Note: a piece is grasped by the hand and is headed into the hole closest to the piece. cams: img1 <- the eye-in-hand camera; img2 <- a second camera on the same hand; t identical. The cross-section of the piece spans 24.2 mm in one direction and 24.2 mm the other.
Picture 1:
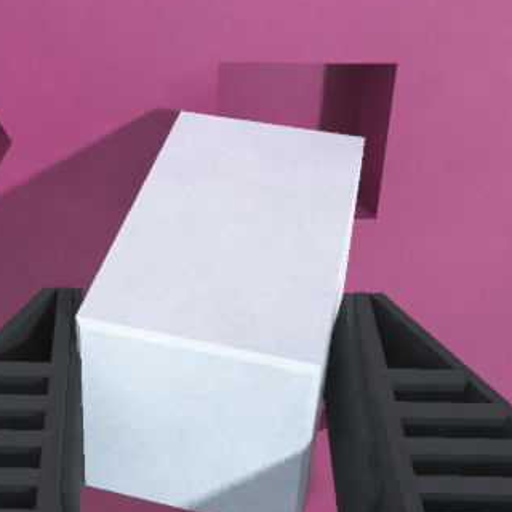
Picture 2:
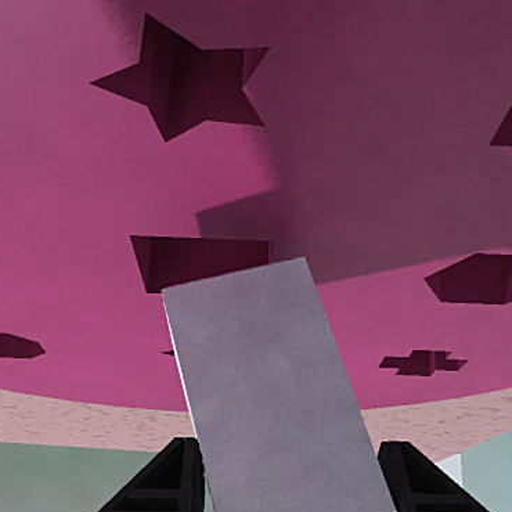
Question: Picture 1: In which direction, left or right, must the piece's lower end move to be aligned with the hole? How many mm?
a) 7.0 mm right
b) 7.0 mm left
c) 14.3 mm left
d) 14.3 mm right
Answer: a

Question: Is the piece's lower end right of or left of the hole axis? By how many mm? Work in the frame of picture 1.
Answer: left, 7.0 mm

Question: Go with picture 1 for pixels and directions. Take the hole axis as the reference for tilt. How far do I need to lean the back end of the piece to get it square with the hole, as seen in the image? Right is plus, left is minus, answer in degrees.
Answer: 18°

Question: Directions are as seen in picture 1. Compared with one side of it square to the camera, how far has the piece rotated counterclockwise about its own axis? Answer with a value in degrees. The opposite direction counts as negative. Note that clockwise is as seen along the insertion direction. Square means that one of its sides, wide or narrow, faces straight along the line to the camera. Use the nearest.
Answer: 11

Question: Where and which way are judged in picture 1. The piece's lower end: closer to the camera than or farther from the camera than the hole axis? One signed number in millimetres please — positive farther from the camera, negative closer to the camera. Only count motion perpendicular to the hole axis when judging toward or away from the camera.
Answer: 1.8

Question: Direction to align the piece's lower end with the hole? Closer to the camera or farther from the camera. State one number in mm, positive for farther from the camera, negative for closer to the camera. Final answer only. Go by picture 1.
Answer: -1.8

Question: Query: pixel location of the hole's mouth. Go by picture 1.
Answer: (300, 143)

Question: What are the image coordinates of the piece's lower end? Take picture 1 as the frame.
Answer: (265, 197)

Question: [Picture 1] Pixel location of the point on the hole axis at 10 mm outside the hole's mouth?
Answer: (312, 176)

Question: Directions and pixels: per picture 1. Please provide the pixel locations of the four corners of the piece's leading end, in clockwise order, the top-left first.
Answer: (187, 113), (359, 138), (340, 277), (182, 249)

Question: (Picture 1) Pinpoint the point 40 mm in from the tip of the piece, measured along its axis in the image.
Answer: (198, 405)

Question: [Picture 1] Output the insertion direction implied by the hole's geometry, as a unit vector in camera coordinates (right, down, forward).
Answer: [-0.01, -0.43, 0.90]

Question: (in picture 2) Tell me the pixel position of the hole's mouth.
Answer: (204, 269)

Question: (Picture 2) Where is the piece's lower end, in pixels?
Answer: (233, 304)

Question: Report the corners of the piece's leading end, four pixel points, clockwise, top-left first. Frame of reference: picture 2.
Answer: (164, 287), (299, 256), (290, 318), (176, 346)

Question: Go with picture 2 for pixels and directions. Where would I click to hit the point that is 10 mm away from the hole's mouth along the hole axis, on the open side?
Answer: (201, 318)

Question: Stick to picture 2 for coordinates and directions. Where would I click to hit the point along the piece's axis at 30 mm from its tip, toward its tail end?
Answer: (280, 463)

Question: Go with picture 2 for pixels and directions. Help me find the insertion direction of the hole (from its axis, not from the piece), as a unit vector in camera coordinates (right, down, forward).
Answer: [0.04, -0.94, 0.35]

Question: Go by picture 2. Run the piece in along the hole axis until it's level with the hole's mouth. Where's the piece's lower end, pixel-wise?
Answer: (235, 261)

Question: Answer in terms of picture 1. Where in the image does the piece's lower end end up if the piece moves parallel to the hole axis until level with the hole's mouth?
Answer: (257, 168)

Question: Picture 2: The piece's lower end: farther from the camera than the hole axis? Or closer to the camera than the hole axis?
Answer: closer
